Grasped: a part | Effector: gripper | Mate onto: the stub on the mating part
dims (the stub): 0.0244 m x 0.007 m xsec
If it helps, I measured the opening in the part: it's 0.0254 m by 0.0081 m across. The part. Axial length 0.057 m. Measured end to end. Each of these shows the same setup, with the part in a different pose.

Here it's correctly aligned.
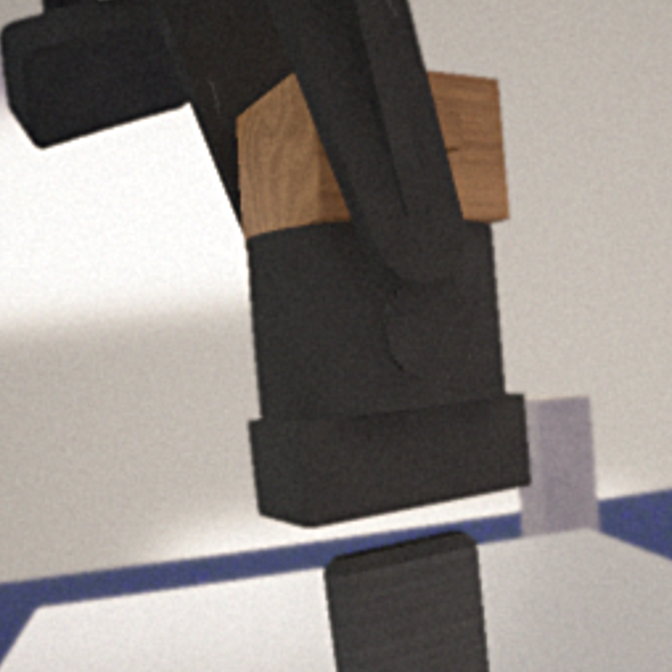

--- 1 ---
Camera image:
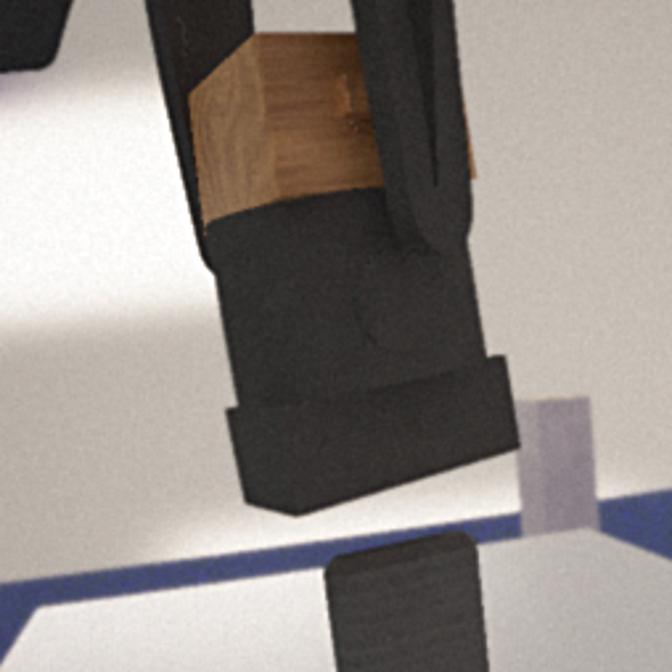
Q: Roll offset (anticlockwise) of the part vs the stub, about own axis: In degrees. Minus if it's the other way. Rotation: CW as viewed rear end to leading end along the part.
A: 1

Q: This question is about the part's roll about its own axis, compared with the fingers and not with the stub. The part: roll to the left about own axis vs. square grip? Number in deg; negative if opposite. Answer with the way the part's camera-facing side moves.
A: 21

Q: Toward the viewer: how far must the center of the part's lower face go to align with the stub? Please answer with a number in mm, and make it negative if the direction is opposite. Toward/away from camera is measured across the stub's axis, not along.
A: -2.6
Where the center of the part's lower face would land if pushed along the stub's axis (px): (391, 549)
